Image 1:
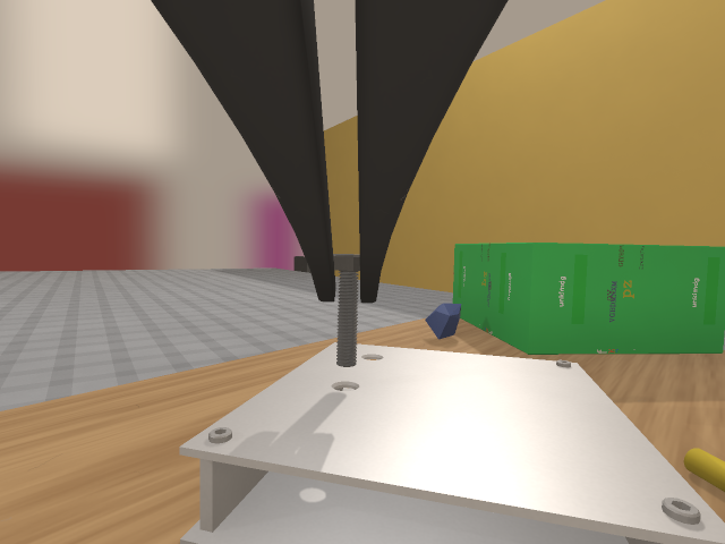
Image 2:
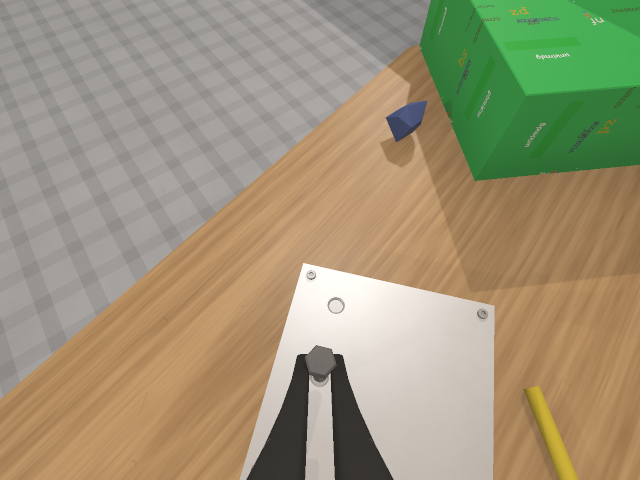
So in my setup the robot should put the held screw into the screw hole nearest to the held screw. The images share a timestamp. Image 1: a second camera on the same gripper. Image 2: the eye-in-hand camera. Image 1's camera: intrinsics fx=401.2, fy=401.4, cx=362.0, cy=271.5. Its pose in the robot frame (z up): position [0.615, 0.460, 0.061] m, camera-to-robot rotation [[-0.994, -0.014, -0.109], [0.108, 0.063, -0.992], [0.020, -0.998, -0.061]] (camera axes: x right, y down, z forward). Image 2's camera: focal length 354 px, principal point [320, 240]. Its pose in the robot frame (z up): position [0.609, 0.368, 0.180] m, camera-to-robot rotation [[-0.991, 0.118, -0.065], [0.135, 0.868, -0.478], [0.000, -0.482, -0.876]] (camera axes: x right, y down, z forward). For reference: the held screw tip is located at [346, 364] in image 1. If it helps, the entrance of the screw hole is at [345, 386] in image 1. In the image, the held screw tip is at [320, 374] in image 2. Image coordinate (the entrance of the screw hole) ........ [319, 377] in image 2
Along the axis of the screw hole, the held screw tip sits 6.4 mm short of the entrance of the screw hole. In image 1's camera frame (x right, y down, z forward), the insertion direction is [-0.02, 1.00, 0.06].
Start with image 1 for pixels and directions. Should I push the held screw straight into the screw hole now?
Yes. It's lined up and straight, so slide it straight in.
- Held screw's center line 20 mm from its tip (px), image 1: [348, 295]
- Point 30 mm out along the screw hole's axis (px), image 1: [347, 282]
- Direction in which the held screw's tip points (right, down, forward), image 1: [-0.03, 1.00, 0.06]
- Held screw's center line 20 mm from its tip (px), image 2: [320, 366]
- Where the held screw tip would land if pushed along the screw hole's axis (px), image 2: [320, 377]
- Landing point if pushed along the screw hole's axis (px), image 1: [346, 386]
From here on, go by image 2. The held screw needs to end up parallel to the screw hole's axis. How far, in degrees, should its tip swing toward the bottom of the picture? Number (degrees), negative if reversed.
0.0
